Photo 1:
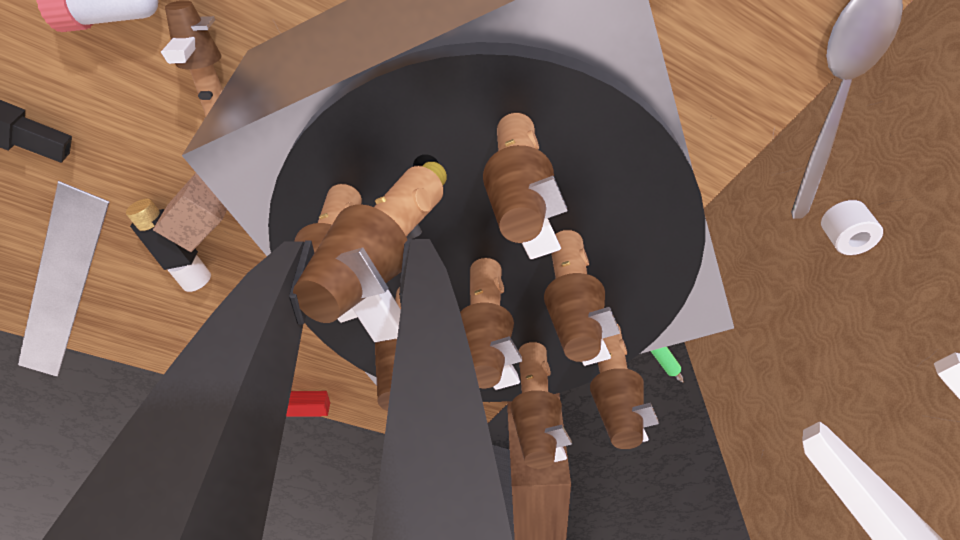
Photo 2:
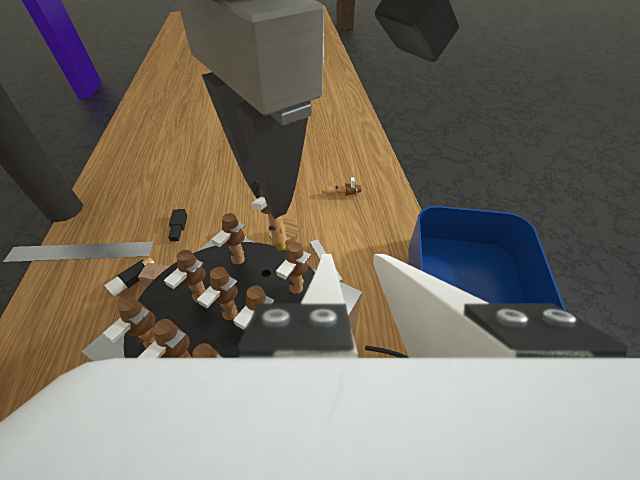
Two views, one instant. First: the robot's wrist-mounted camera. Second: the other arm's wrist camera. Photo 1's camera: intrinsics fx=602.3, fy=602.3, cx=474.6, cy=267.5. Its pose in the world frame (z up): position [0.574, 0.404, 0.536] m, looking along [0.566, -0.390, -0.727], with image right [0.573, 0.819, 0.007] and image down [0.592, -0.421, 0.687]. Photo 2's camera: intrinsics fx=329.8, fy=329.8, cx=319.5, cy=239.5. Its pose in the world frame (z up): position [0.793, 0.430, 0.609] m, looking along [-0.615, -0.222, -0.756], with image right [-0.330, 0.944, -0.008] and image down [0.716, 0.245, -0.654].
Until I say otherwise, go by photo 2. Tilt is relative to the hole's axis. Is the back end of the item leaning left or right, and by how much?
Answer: Left, 6°

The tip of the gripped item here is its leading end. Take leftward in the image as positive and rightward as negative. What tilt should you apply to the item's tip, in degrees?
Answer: 6°

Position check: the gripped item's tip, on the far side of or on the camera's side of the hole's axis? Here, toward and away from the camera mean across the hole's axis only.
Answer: Far side

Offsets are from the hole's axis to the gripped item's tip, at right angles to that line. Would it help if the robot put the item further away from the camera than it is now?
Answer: No

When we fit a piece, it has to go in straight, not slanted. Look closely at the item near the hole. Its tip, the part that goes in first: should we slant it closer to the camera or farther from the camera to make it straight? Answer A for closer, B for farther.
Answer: B

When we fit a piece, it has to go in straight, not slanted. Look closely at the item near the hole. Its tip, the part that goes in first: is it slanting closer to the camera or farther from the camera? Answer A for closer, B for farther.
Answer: A
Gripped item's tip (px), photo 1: [434, 173]
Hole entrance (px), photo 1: [426, 166]
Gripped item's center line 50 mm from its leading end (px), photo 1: [335, 281]
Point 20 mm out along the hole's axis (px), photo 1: [420, 200]
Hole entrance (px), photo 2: [266, 273]
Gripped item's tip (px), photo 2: [281, 248]
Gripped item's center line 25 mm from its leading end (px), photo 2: [275, 220]
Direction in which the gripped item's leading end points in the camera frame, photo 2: [0.13, 0.88, 0.46]
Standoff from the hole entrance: 28.0 mm
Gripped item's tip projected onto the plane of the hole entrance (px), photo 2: [283, 270]
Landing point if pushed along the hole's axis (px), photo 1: [441, 126]
